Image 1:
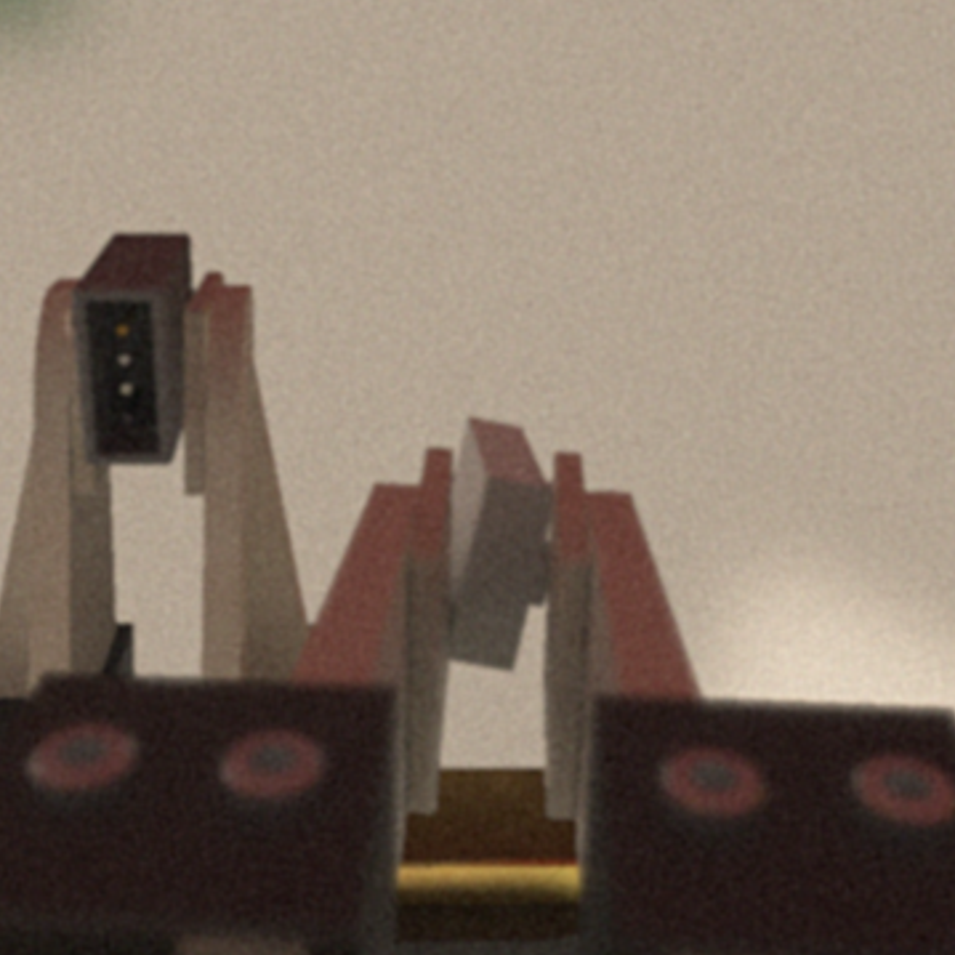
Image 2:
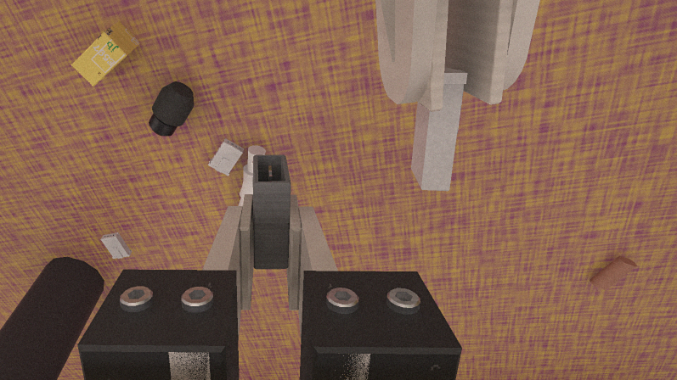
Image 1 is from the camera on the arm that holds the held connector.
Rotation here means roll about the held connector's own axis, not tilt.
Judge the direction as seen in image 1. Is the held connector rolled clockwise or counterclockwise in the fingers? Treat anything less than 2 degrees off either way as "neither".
clockwise
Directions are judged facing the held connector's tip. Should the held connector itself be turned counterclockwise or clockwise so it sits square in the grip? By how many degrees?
11.1 degrees clockwise
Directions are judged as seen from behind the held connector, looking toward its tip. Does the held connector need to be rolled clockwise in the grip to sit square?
no
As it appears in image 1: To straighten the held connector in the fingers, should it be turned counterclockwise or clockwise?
counterclockwise
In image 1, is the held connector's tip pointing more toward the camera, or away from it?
away
